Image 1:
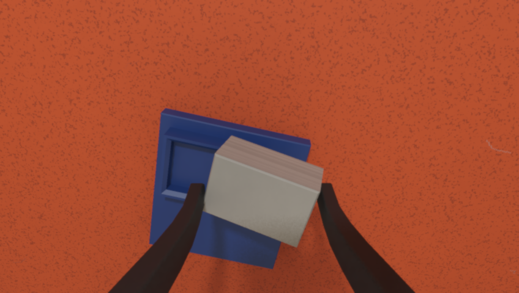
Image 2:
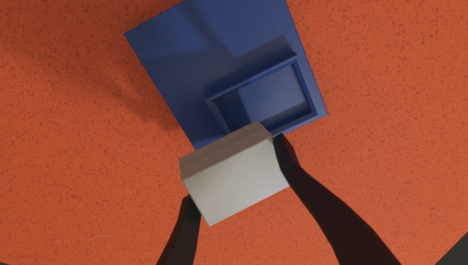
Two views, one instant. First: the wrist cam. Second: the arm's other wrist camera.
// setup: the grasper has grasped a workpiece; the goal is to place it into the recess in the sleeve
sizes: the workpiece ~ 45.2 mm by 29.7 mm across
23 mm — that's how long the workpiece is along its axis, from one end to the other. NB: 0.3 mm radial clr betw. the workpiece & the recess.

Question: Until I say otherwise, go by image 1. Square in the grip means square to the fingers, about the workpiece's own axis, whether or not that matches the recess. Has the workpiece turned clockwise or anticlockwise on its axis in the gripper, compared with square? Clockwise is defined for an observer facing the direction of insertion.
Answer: clockwise
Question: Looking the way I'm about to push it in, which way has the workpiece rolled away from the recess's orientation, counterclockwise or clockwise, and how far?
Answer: Clockwise, 3°.
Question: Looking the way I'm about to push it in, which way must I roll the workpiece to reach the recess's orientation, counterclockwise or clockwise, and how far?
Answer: Counterclockwise, 3°.
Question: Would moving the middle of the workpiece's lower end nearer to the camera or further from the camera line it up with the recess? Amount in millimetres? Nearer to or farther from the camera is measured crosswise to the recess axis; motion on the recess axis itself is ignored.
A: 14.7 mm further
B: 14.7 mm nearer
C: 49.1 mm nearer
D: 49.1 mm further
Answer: A
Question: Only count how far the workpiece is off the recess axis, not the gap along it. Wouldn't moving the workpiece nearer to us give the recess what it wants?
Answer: No
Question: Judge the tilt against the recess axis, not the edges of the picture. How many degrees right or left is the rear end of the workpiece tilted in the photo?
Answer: 11° left.
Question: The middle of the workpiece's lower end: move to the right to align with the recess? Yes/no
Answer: no
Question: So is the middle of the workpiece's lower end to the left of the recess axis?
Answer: no
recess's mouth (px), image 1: (210, 176)
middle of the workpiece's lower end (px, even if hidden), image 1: (268, 177)
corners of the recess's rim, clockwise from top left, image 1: (170, 142), (258, 161), (246, 208), (164, 191)
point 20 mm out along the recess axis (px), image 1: (201, 198)
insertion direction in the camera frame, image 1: [0.06, -0.42, 0.91]
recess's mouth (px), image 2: (264, 108)
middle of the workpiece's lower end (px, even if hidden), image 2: (229, 161)
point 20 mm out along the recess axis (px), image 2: (270, 122)
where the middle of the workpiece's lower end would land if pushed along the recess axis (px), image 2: (228, 150)
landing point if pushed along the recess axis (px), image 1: (269, 165)
